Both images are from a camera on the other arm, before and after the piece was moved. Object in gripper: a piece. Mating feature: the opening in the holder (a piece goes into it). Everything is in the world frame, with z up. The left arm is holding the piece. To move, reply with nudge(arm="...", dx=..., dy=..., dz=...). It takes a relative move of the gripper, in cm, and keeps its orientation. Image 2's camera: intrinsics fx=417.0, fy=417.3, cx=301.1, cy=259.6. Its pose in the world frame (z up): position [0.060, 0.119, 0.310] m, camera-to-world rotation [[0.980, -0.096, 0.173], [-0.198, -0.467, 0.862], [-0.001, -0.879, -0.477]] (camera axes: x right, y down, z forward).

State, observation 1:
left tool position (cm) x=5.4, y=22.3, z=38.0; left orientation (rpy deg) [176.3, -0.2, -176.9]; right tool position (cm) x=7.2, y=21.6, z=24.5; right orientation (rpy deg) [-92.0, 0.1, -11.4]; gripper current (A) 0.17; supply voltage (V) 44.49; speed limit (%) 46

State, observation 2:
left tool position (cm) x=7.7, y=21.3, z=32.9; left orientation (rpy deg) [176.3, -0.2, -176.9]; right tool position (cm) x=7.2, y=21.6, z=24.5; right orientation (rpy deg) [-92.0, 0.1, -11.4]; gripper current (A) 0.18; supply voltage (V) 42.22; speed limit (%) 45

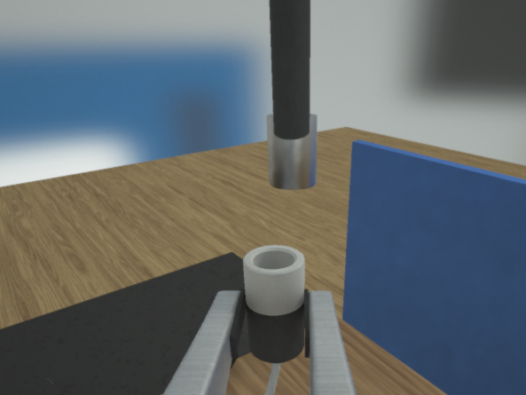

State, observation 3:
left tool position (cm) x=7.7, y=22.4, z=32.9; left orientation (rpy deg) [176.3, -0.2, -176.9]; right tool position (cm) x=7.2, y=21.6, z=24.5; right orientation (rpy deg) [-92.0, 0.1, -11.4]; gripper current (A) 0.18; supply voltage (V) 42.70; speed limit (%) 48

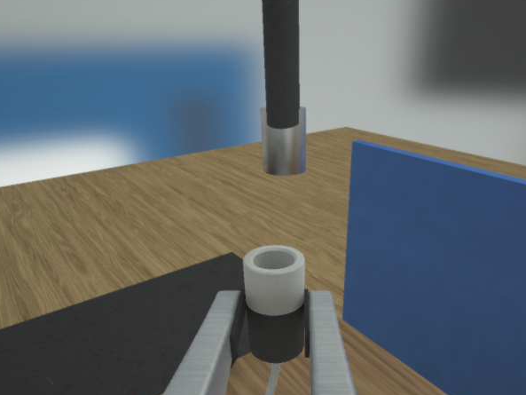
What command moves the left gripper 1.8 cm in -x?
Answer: nudge(arm="left", dx=-1.8, dy=0.0, dz=0.0)
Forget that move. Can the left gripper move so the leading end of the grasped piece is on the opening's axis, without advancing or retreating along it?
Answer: nudge(arm="left", dx=-0.4, dy=-0.4, dz=0.0)
